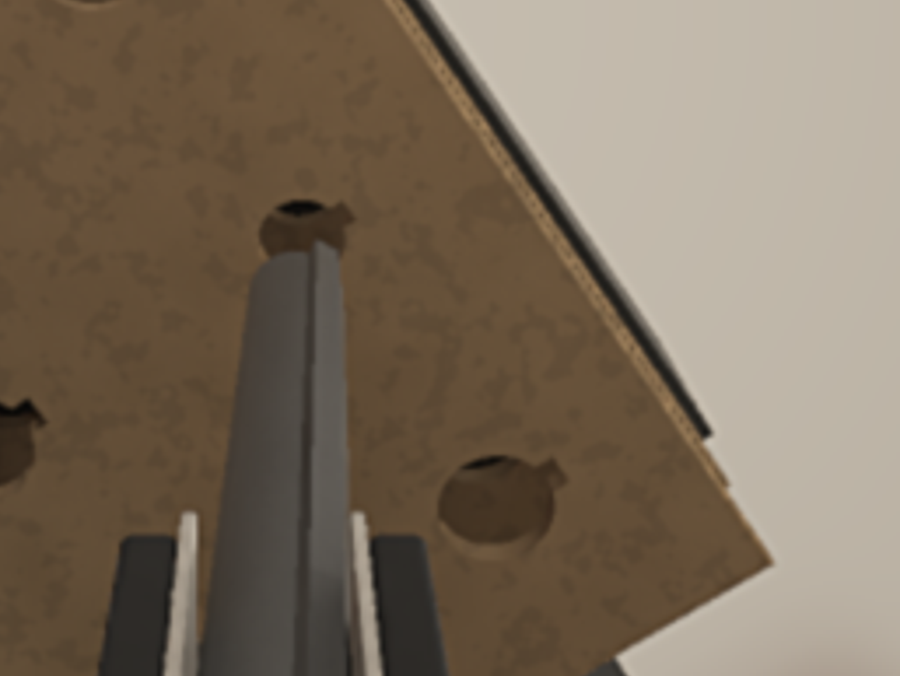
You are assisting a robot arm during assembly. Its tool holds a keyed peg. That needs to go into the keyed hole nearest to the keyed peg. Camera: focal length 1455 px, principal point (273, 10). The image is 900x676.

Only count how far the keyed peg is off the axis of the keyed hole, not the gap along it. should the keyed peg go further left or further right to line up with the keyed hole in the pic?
further right
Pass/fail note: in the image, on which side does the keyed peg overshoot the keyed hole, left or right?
Left
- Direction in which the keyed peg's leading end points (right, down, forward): [0.04, -0.21, 0.98]
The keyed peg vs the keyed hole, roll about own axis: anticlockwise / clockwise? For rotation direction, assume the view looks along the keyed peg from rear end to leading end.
Anticlockwise
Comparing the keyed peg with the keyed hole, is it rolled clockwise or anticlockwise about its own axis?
Anticlockwise
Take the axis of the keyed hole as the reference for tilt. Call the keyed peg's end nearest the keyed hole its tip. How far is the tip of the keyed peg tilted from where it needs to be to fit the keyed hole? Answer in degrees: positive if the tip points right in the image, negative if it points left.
+2°
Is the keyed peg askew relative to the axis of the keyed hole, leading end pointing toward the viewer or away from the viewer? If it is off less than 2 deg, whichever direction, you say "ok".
ok
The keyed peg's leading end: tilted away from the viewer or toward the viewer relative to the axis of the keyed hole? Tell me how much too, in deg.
1 deg away
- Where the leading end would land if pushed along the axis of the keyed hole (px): (293, 227)
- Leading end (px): (295, 297)
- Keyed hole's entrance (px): (301, 240)
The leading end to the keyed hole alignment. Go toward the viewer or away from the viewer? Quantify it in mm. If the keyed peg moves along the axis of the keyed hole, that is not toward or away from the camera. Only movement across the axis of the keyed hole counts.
1 mm away
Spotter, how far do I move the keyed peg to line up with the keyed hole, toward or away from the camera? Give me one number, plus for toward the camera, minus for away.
-1 mm
